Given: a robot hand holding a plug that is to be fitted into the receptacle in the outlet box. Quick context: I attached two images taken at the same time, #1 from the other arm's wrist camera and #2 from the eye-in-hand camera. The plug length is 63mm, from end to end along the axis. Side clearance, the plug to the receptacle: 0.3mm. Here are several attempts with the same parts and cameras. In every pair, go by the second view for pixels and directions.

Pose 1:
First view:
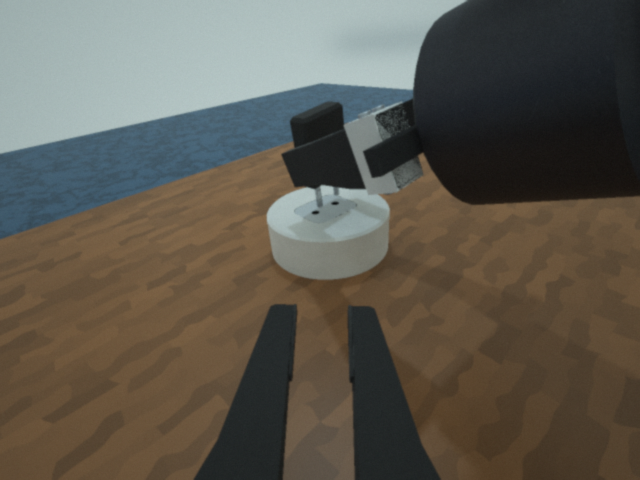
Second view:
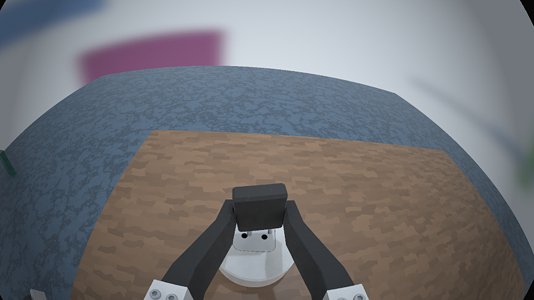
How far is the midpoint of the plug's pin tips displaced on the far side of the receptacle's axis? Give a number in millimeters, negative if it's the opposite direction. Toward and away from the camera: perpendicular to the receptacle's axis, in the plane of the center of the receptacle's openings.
2.1

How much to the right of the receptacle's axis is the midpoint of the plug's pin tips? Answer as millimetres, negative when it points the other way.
4.5
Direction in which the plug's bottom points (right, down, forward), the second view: [-0.01, 0.79, 0.61]
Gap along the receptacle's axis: 3.6 mm

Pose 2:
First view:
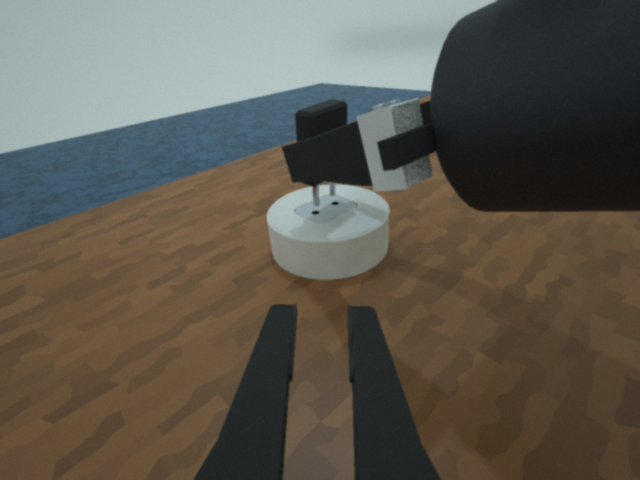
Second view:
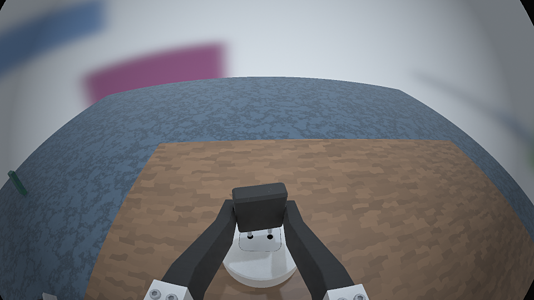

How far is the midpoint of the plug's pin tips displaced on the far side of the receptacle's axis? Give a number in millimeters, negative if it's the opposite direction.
0.2

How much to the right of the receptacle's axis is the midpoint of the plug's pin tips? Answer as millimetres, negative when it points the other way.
-0.2

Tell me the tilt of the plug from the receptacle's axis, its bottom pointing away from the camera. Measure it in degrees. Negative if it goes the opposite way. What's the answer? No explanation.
3
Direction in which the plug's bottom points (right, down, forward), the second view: [-0.01, 0.79, 0.61]
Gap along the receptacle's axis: 6.0 mm

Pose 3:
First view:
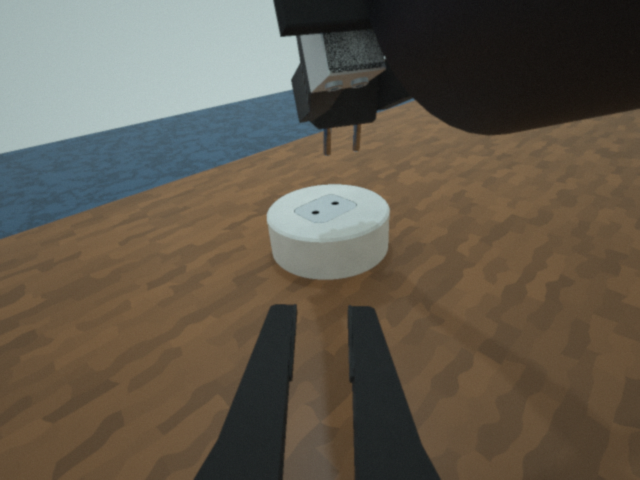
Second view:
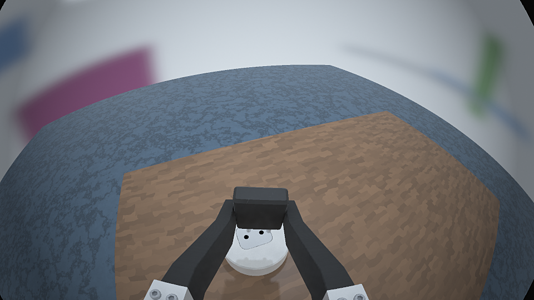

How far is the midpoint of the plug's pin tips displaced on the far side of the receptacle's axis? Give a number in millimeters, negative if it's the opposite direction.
-18.5

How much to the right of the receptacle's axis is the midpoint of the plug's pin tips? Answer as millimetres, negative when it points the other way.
5.1

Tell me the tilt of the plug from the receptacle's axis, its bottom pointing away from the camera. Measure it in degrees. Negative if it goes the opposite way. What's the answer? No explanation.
5
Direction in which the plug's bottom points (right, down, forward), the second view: [-0.04, 0.74, 0.67]
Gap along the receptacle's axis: 43.6 mm

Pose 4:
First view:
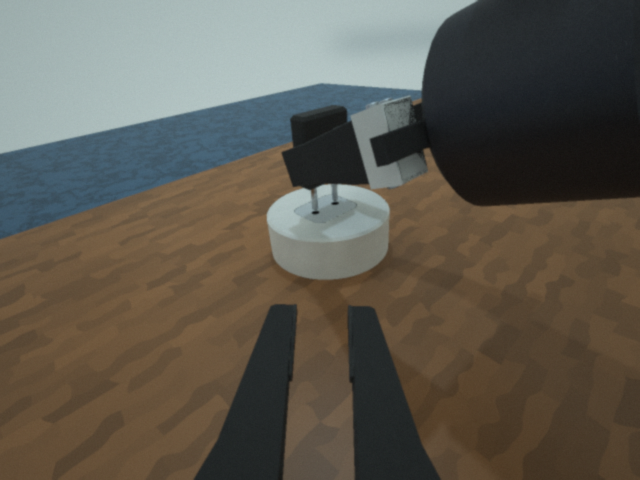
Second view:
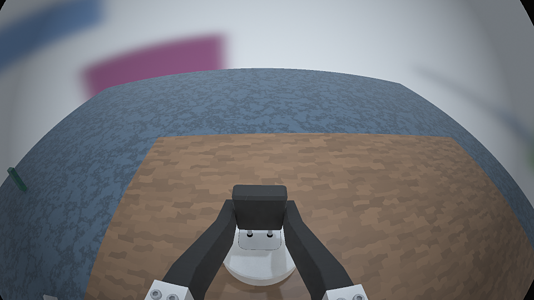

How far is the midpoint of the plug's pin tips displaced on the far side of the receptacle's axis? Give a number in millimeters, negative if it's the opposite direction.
0.0

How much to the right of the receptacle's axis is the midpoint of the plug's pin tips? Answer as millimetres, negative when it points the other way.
0.0

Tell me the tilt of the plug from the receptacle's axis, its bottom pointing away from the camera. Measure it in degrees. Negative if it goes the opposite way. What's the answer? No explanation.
0
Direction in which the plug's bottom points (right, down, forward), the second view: [-0.01, 0.79, 0.61]
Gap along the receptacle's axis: 2.7 mm
